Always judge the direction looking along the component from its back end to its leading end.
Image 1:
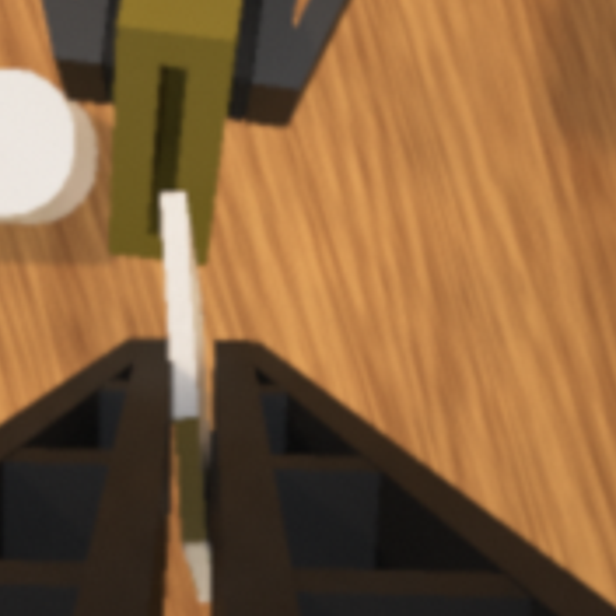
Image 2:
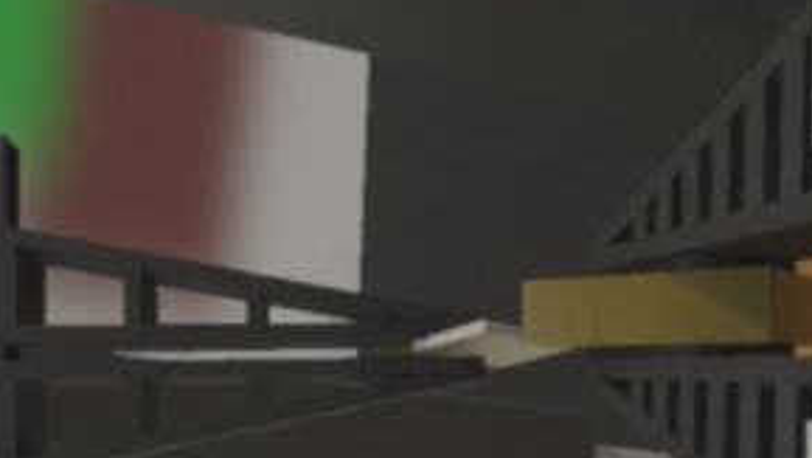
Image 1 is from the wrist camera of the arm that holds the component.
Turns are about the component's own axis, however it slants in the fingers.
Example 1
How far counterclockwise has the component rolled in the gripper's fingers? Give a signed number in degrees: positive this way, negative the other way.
4
